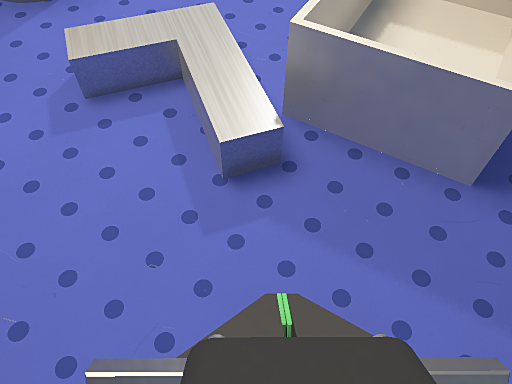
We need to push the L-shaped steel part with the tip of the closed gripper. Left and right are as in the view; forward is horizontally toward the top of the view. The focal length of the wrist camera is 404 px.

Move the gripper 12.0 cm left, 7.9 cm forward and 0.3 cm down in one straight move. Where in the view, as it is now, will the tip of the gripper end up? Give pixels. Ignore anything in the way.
[6, 132]

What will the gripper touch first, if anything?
Nothing

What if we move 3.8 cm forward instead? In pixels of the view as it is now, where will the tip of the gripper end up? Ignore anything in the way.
[277, 206]
